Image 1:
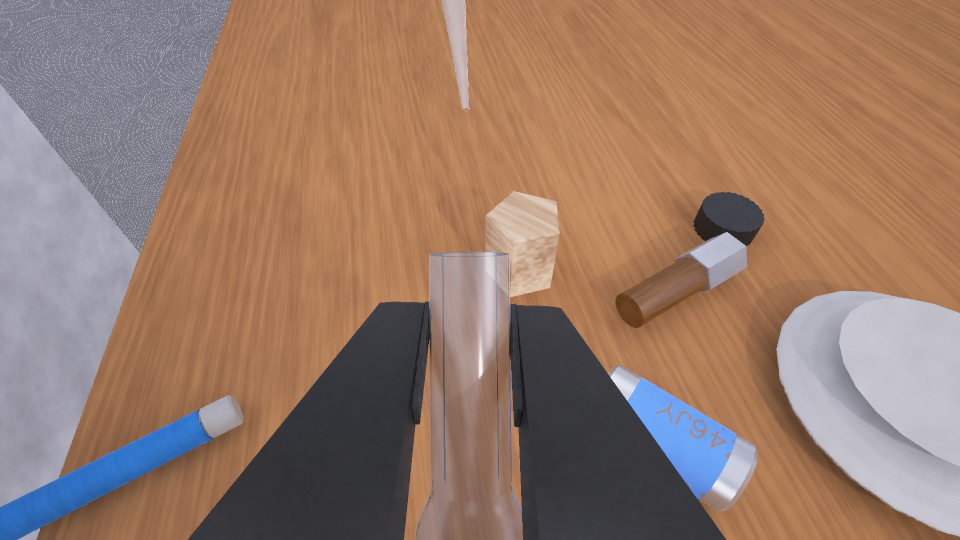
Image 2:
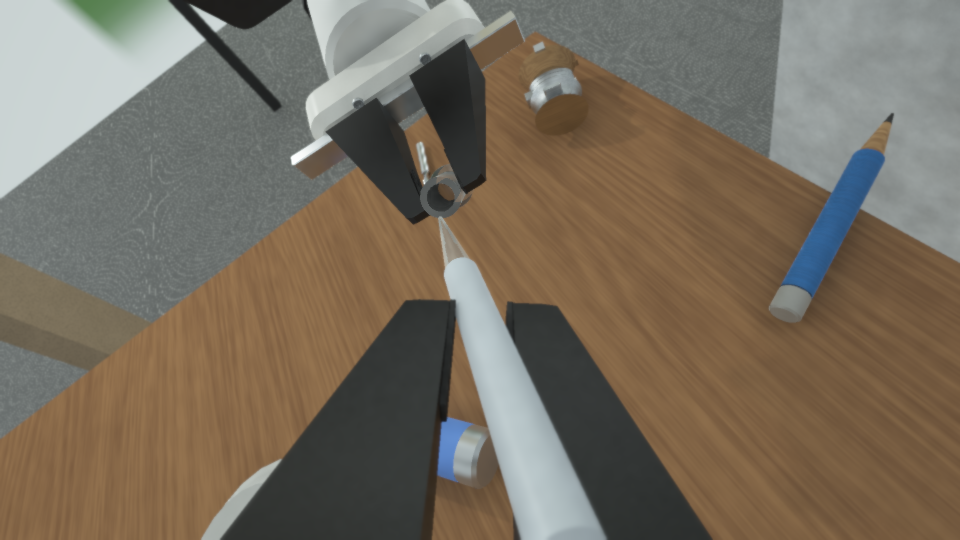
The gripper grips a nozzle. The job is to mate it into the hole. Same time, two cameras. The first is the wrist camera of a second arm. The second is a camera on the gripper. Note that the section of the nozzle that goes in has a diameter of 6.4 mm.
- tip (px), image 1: (465, 109)
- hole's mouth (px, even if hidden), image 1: (469, 254)
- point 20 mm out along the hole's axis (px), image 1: (468, 142)
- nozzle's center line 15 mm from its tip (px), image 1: (458, 43)
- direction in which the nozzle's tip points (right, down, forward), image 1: [0.11, 0.96, -0.27]
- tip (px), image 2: (440, 218)
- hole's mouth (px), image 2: (440, 197)
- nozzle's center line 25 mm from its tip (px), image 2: (452, 249)
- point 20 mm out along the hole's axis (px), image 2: (434, 204)
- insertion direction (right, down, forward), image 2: [0.01, -0.24, 0.97]
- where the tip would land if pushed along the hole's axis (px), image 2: (447, 207)
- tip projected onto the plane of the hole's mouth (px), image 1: (467, 256)
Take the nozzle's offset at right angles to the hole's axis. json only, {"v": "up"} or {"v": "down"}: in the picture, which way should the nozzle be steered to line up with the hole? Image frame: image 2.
{"v": "up"}
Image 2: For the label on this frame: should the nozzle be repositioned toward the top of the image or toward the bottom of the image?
Top
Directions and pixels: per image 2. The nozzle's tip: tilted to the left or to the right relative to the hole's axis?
left
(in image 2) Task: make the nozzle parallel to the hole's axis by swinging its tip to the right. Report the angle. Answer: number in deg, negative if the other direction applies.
+12
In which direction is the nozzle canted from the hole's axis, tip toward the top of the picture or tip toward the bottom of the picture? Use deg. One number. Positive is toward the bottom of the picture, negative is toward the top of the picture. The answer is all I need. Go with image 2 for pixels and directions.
-9
